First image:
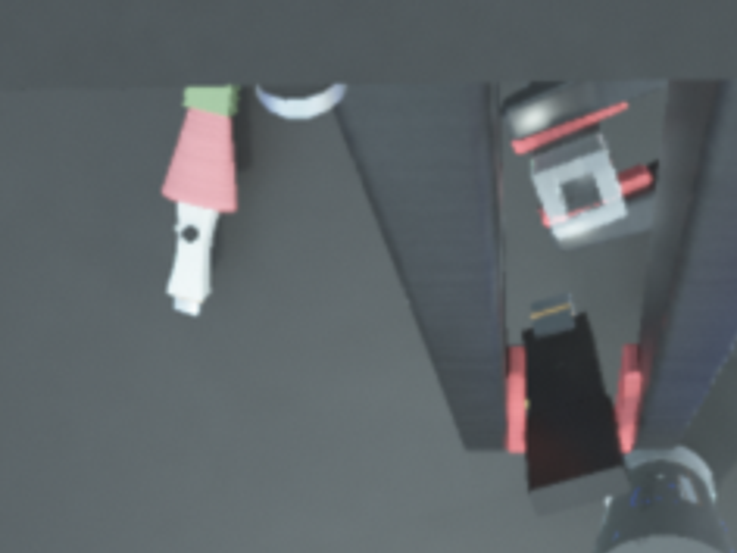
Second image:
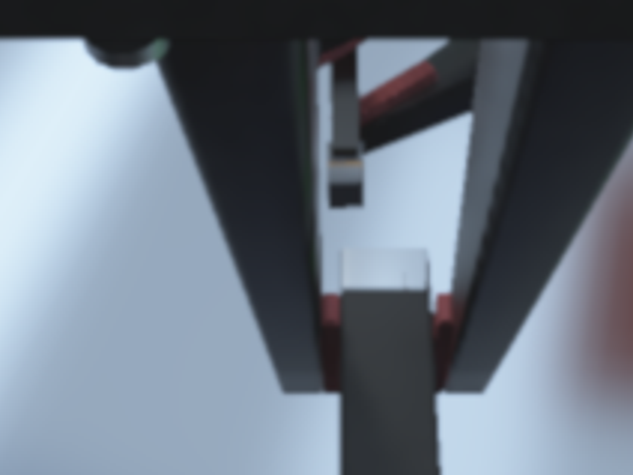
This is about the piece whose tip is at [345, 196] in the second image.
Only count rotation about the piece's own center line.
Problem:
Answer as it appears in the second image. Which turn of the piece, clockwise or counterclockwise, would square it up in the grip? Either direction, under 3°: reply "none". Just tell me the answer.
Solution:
Counterclockwise
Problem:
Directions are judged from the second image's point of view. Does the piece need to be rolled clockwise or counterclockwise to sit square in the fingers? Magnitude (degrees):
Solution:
Counterclockwise, 17.2°
